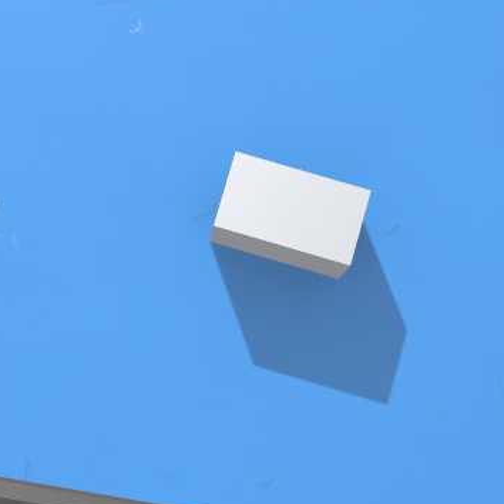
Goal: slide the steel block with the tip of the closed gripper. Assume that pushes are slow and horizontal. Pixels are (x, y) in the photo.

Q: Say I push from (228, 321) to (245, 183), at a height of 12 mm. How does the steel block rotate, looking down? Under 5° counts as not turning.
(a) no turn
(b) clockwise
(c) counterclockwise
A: b

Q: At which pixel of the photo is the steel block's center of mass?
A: (288, 216)

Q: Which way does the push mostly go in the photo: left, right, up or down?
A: up
